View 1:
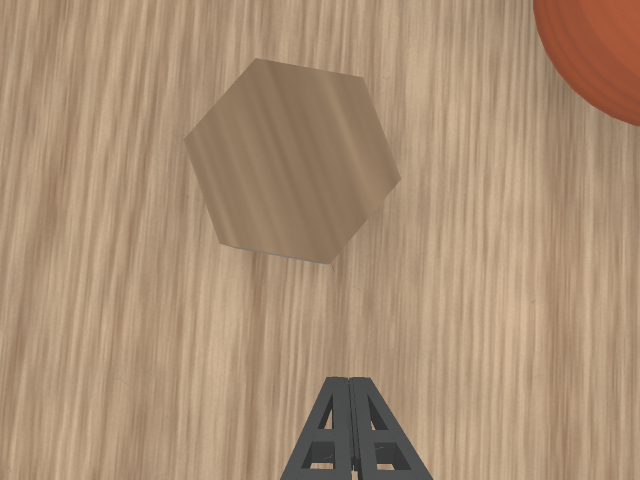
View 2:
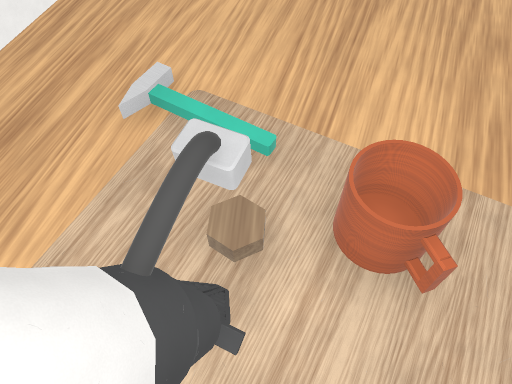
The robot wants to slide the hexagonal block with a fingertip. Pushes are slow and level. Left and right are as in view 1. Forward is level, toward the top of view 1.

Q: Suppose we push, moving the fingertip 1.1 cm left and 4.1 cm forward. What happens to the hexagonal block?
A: It slides along with almost no turn.

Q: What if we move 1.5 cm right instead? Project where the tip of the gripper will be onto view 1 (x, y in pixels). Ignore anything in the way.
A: [403, 384]
